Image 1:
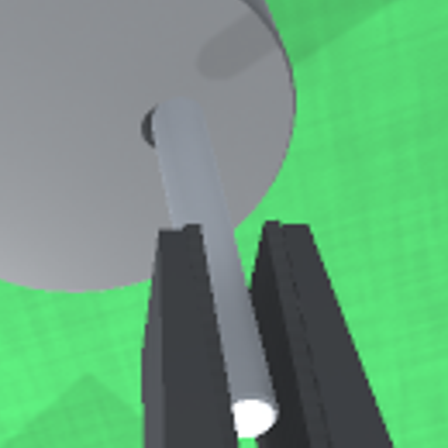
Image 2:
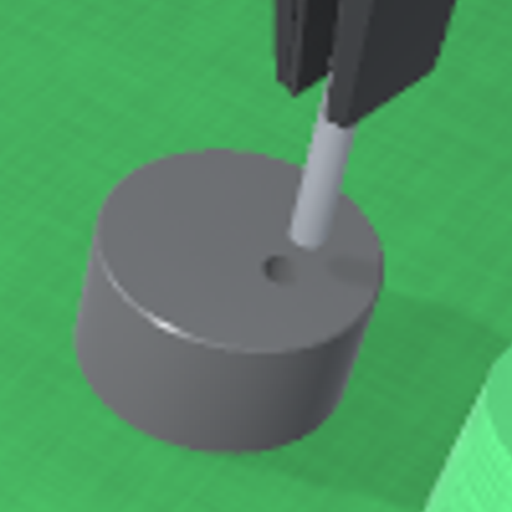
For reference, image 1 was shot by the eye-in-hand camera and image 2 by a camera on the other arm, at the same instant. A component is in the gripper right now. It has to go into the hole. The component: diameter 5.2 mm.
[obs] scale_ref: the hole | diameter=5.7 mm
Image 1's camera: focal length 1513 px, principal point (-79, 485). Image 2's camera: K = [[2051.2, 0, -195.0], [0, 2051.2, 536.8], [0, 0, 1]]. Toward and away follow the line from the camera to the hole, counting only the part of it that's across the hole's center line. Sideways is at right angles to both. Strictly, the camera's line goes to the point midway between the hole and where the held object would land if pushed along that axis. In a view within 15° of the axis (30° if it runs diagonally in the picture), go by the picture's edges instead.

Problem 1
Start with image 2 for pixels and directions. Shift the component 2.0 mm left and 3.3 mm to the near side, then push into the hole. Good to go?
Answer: Not yet. Tilt the component's rear end 2° right, pivoting on its tip. Then make that move, and guide it straight in.
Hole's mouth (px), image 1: (168, 125)
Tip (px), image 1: (177, 117)
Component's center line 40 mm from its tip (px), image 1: (243, 405)
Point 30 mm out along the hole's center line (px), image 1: (225, 318)
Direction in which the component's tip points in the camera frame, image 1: [-0.02, -0.75, 0.67]
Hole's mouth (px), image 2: (282, 270)
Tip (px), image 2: (308, 237)
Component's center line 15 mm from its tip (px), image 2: (329, 153)
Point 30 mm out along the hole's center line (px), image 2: (333, 102)
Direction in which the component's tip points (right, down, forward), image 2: [0.00, 0.63, 0.78]
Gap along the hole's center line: 4.2 mm
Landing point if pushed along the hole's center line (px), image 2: (301, 258)
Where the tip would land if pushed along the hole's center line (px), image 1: (169, 93)

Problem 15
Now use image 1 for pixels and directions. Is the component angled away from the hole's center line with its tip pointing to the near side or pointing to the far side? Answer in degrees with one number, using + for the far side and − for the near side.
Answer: 0
